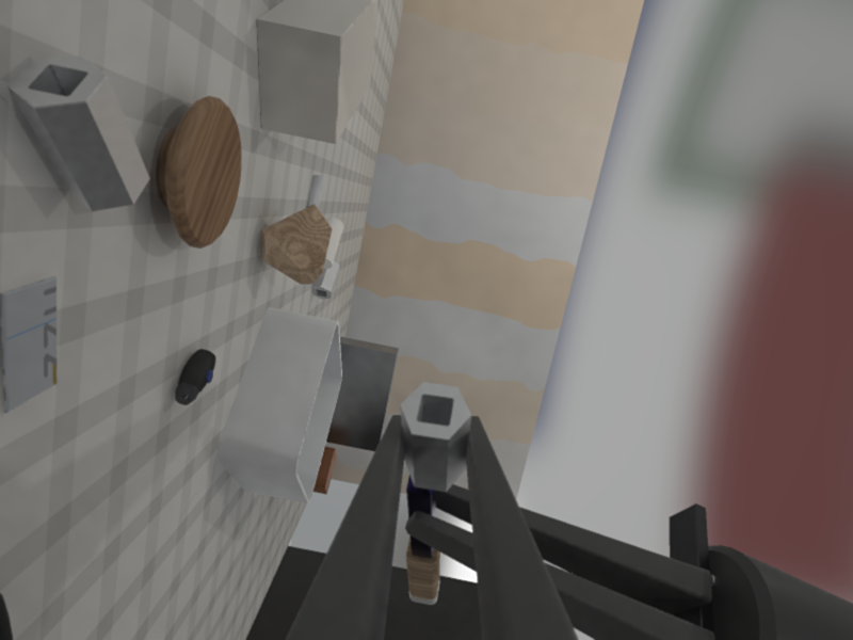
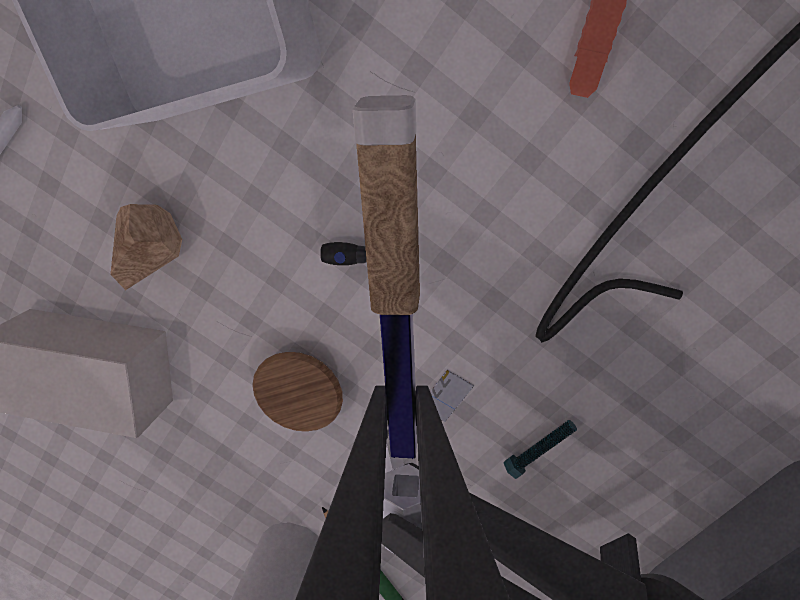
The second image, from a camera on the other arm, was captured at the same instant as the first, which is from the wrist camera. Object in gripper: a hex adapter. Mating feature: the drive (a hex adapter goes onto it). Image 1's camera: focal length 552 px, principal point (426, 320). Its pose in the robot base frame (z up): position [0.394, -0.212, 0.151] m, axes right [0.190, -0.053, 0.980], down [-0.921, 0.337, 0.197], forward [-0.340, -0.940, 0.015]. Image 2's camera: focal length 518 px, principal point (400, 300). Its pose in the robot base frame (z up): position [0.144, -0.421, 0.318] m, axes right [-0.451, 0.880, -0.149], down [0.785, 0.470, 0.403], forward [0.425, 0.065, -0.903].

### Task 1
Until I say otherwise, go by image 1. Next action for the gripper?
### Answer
Shift the hex adapter 4.9 mm left and 1.4 mm away from the camera. Then slide it straight on.
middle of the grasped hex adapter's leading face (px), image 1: (434, 464)
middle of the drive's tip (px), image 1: (421, 479)
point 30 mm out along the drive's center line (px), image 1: (419, 436)
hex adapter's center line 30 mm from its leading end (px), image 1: (435, 416)
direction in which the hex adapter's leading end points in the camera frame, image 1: [0.01, 0.67, 0.74]
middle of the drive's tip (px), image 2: (404, 450)
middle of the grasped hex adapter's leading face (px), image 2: (405, 485)
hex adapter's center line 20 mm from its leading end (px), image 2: (407, 517)
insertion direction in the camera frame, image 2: [-0.04, -0.84, -0.54]
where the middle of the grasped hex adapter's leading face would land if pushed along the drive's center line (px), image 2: (404, 461)
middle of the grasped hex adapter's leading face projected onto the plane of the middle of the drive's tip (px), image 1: (434, 482)
